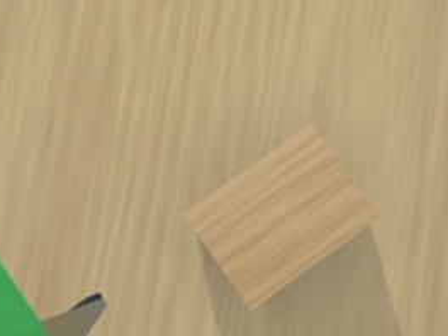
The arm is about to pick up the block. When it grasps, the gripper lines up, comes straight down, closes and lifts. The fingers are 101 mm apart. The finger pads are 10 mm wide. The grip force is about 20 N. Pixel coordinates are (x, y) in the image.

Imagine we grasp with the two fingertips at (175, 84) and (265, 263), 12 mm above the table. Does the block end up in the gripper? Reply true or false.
false
